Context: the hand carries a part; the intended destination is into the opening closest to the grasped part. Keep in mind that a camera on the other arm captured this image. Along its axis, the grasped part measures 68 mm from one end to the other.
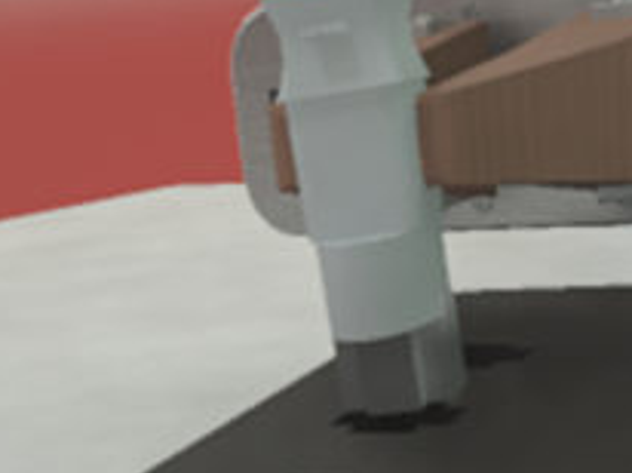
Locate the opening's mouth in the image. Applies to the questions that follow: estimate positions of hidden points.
(399, 416)
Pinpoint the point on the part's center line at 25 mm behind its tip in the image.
(383, 256)
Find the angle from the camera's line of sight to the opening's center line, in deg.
76
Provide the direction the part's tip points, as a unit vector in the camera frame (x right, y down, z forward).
[0.16, 0.93, 0.34]
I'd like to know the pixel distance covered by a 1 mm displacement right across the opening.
5.6
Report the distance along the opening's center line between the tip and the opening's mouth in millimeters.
2.6 mm
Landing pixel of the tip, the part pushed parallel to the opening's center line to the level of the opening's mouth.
(407, 413)
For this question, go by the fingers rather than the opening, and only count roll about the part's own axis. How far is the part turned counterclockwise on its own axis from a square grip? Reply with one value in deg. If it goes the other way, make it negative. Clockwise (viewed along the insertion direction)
13
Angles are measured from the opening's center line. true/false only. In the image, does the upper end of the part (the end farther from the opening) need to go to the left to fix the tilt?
false
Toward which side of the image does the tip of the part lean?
Right
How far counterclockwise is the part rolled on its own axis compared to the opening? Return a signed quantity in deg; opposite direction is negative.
7
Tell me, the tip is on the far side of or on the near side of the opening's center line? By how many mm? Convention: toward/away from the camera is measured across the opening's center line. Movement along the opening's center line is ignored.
Can't tell exactly from this view: probably between 3.0 mm to the near side and 7.0 mm to the far side. A closer look or another angle would help.
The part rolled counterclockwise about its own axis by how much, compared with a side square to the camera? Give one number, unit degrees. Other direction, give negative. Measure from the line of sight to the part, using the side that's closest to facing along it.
-14
